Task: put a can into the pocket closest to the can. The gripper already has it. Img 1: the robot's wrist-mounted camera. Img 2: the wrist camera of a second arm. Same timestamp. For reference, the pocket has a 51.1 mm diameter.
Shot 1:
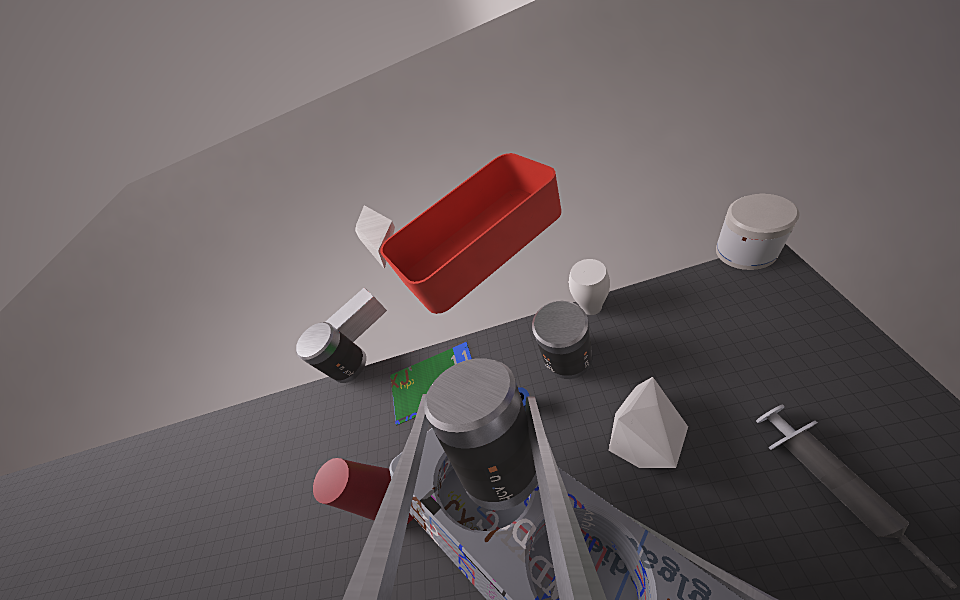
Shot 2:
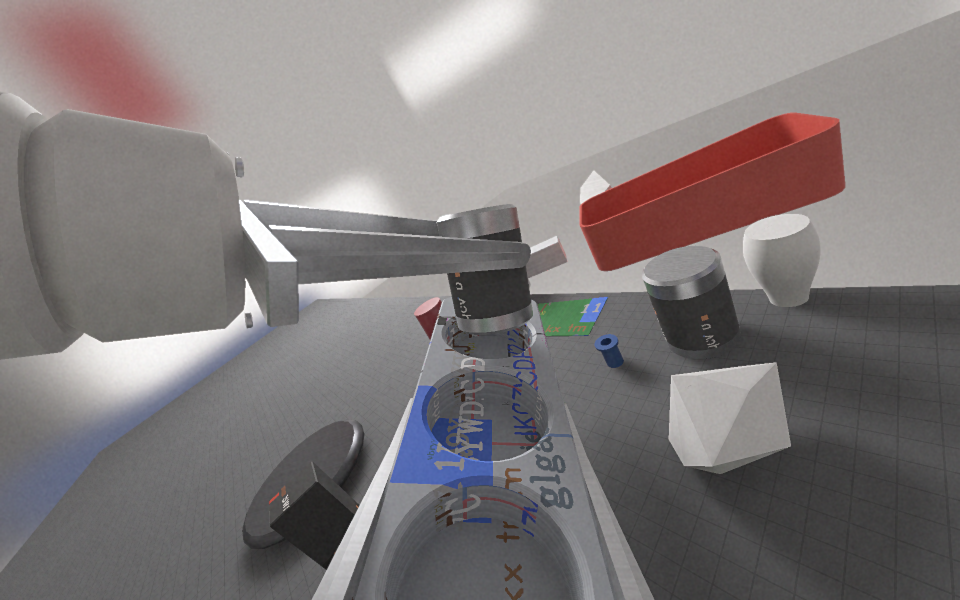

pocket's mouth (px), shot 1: (484, 477)
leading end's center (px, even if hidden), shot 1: (502, 470)
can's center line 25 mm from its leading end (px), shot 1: (489, 439)
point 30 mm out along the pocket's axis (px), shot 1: (486, 440)
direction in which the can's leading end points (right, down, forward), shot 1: [0.28, 0.84, 0.47]
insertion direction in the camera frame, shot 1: [-0.02, 0.87, 0.49]
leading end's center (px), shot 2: (495, 322)
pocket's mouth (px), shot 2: (488, 330)
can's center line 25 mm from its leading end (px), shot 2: (487, 278)
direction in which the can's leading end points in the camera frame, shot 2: [0.18, 0.96, 0.21]
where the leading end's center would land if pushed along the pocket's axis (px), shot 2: (495, 338)
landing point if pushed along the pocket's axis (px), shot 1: (500, 482)

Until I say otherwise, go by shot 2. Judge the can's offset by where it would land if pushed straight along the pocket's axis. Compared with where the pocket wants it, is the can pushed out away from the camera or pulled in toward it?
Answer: Pulled in

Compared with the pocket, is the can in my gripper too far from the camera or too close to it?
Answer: It's too close to the camera.

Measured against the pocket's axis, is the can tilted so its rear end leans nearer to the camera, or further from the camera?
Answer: further

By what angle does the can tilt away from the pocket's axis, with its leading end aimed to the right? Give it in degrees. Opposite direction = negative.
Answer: 12

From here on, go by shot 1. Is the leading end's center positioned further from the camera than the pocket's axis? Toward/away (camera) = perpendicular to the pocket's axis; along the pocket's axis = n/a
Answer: no

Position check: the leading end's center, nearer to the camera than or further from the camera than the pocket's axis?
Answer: nearer
